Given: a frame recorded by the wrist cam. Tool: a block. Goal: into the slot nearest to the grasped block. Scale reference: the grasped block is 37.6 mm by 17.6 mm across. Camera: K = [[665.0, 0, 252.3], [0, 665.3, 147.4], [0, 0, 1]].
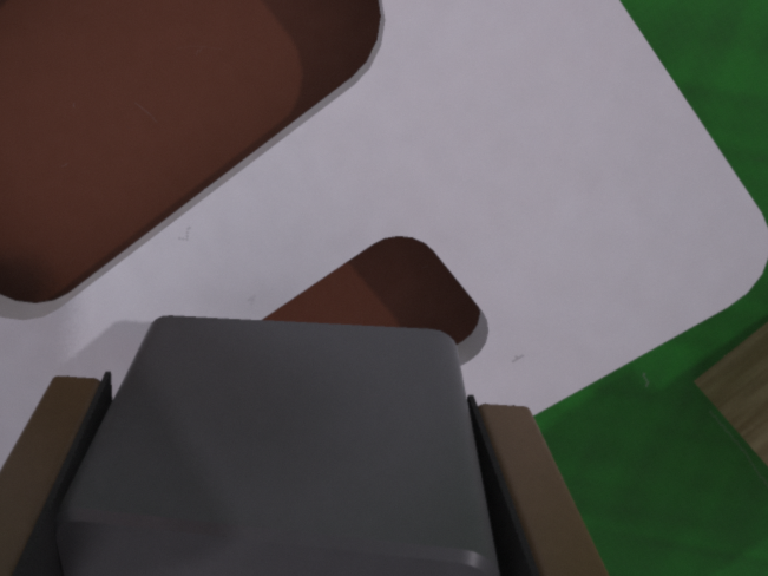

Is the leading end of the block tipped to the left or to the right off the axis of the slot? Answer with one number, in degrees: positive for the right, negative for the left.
+5.3

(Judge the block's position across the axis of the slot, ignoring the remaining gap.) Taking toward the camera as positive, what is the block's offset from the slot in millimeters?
6.6 mm

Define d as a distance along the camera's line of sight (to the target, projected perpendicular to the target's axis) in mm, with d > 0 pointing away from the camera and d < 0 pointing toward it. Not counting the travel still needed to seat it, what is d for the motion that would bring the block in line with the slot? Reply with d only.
6.6

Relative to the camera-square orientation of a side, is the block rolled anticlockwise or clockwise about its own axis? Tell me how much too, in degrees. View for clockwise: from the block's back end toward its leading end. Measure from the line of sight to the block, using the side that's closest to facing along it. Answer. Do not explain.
8.3 degrees anticlockwise

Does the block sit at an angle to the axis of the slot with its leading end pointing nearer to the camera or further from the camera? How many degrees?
3.8 degrees nearer

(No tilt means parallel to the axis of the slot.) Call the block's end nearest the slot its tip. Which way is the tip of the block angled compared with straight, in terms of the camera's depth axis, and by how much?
Toward the camera, 3.8°

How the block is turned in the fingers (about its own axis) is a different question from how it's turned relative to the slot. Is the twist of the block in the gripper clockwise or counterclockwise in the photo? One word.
counterclockwise

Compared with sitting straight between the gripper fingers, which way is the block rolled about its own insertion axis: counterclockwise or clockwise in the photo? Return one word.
counterclockwise

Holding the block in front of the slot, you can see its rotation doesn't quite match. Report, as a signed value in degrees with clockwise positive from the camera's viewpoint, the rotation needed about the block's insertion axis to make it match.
-36.7 degrees

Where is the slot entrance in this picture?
(332, 360)

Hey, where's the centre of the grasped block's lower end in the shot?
(298, 377)

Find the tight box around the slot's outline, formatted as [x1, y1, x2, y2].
[171, 219, 505, 481]

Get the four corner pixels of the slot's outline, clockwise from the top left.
(171, 380), (408, 219), (505, 339), (268, 481)

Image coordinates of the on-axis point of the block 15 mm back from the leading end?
(284, 475)

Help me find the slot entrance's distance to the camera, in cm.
10.2 cm

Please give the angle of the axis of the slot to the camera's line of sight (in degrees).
35.3

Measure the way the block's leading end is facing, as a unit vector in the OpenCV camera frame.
[0.16, -0.37, 0.92]

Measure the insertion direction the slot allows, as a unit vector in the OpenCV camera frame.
[0.07, -0.30, 0.95]

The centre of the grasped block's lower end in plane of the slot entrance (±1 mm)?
No

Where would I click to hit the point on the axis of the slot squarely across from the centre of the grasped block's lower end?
(336, 421)

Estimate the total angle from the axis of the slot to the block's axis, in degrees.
6.5
